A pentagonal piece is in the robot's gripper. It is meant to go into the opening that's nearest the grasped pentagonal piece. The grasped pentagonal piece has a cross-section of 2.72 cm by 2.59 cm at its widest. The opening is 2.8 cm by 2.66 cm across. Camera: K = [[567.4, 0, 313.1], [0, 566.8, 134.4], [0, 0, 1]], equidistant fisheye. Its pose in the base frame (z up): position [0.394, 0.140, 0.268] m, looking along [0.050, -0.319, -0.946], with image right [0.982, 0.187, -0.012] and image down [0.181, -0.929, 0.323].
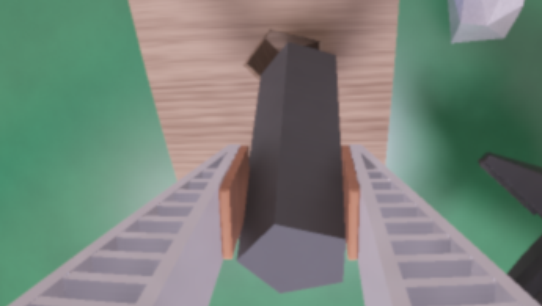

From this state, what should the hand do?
Swing the pentagonal piece's rear end 4° further from the camera, pivoting on its tip. Shift the pentagonal piece 5.4 mm to the left and 1.5 mm further from the camera. Then push it straight in.

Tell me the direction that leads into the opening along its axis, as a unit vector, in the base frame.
[-0.09, 0.42, -0.91]

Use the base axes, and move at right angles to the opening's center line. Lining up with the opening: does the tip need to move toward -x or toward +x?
-x

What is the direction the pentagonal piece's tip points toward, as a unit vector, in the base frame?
[-0.07, 0.35, -0.93]

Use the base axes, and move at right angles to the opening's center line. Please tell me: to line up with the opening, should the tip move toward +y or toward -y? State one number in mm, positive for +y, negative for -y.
-2.1

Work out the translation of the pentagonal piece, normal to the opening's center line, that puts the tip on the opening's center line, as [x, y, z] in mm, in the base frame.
[-5.2, -2.1, -0.4]

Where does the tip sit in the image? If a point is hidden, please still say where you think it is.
(301, 75)

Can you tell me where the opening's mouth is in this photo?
(286, 63)

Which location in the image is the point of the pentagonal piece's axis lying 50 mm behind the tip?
(298, 177)

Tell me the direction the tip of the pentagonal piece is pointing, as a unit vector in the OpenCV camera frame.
[0.00, -0.64, 0.77]

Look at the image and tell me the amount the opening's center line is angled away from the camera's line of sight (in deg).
37°

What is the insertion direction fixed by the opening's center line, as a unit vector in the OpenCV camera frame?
[0.00, -0.69, 0.72]

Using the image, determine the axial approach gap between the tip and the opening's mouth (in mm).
8.4 mm

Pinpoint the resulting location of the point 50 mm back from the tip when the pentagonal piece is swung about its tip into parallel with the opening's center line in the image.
(299, 186)

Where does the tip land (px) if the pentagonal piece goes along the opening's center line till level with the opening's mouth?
(302, 61)
